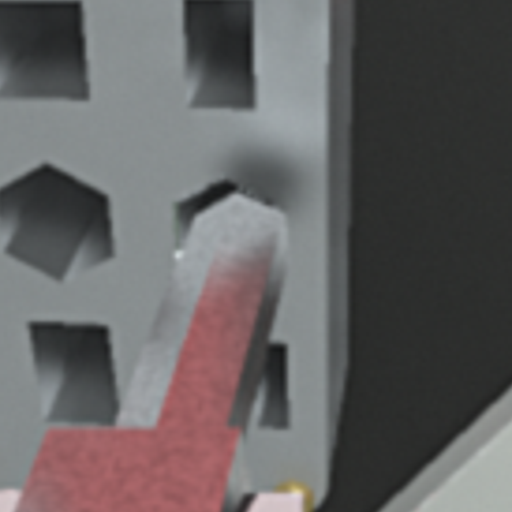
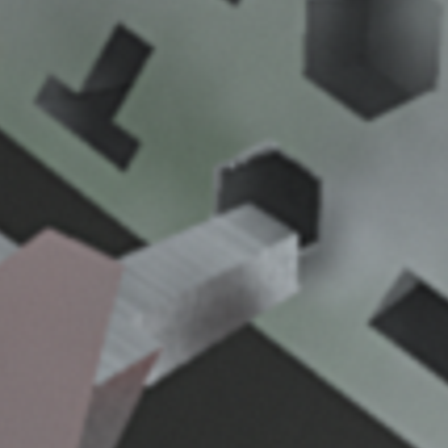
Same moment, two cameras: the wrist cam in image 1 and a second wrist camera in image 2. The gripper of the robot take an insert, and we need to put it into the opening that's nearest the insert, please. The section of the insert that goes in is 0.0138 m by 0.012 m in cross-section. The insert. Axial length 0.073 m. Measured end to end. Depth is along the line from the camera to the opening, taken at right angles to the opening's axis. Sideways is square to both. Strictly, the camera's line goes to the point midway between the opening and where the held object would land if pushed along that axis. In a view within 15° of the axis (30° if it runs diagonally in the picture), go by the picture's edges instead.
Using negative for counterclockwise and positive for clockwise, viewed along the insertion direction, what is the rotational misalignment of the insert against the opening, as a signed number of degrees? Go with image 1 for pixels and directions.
-5°
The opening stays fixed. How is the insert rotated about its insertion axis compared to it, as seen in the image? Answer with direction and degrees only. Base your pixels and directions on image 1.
counterclockwise 5 degrees
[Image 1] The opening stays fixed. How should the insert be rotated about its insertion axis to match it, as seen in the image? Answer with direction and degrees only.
clockwise 5 degrees
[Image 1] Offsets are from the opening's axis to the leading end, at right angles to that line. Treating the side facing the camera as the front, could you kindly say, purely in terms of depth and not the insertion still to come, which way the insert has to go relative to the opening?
Toward the back
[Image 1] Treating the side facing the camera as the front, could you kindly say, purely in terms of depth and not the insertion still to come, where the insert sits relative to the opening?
In front of it
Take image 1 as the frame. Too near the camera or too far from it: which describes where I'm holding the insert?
Too near the camera.
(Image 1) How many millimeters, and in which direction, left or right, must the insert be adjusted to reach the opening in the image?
2.4 mm, left
